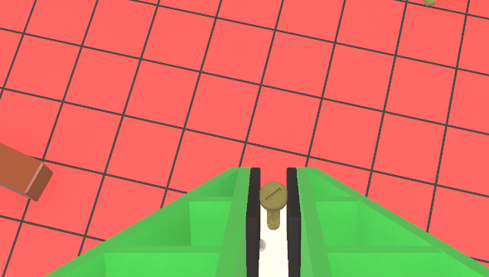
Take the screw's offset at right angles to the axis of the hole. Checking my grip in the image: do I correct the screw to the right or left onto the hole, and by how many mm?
Left, 3.8 mm
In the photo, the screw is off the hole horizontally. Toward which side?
The right side
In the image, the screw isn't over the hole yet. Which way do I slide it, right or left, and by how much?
Left, 3.8 mm
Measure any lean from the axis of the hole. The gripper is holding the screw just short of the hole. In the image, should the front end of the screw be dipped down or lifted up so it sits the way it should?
up
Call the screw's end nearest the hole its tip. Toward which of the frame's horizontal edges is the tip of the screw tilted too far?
Toward the bottom edge
